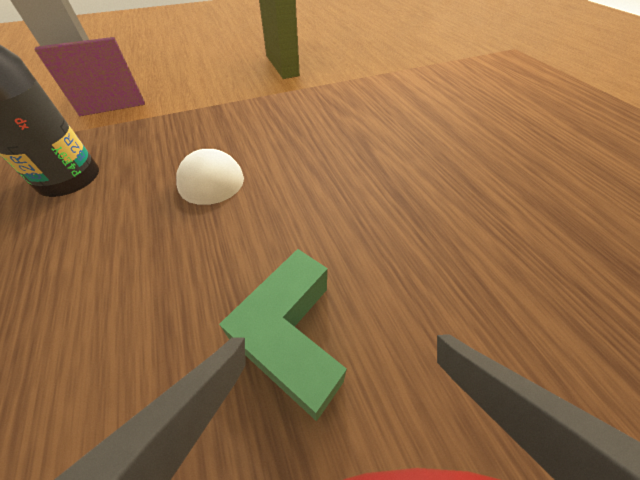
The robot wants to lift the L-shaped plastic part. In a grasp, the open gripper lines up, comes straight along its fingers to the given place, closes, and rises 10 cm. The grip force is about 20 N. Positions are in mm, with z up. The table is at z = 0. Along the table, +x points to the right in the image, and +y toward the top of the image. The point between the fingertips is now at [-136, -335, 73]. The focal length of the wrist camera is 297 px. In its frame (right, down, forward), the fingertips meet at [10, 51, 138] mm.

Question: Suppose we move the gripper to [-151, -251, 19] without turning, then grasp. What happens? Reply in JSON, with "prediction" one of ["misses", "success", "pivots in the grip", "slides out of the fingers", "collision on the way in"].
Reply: {"prediction": "slides out of the fingers"}

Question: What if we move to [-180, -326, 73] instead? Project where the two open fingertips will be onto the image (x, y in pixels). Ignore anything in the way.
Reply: [155, 334] and [340, 332]
